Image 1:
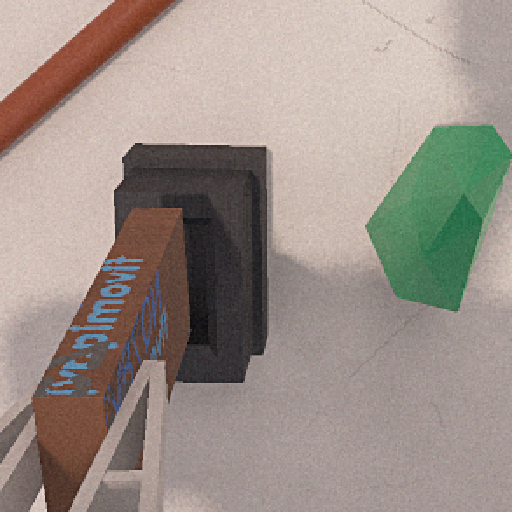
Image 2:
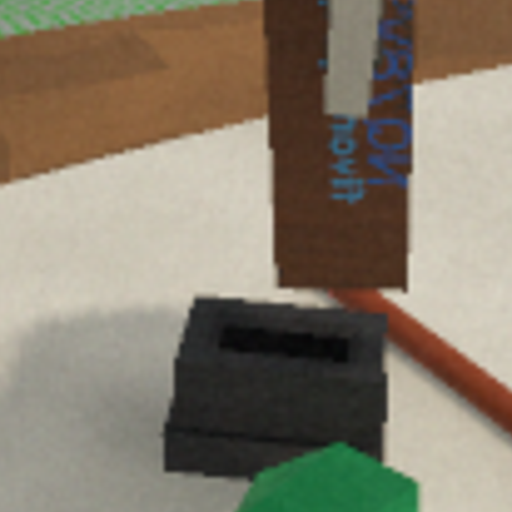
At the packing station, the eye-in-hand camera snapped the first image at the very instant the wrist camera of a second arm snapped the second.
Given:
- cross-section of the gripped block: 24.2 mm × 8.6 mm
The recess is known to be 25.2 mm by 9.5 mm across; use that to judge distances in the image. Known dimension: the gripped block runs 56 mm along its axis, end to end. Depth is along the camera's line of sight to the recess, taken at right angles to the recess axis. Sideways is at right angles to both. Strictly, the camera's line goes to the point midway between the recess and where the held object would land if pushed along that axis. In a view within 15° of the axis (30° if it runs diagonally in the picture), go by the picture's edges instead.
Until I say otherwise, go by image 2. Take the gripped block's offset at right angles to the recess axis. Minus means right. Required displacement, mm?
9.9 mm
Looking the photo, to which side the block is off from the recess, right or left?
Right
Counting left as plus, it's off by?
-9.9 mm
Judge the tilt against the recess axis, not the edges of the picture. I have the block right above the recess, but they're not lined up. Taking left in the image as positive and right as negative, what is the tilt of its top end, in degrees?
5.0°
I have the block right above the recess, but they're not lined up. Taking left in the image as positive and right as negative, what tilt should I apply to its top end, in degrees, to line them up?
-5.0°
